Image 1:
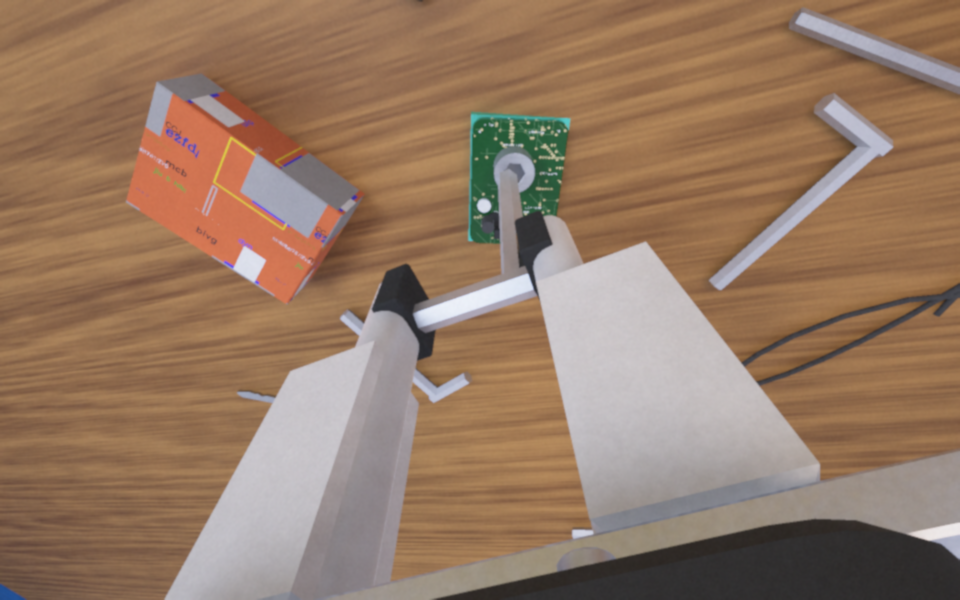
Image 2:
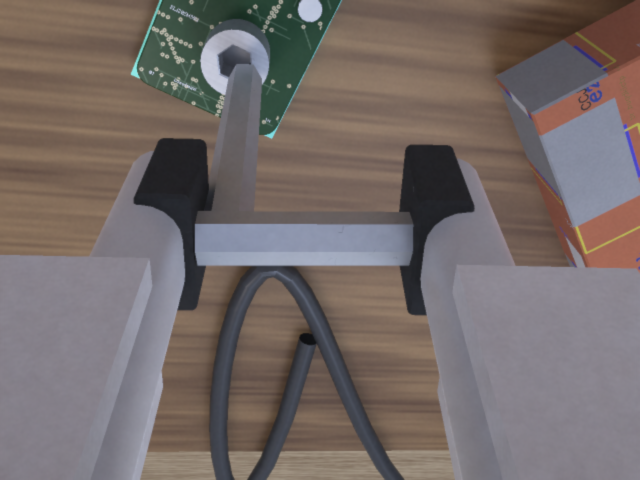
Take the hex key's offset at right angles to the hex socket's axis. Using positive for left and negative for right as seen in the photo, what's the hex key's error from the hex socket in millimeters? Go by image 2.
-3.0 mm
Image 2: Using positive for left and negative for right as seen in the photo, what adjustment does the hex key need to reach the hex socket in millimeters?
+3.0 mm
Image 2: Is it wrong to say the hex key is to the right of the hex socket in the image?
No
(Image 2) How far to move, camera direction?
0.7 mm toward the camera.
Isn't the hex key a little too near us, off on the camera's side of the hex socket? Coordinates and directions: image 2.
No
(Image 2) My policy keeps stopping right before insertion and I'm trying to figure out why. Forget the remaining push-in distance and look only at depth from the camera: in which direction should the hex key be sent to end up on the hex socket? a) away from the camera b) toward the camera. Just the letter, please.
b
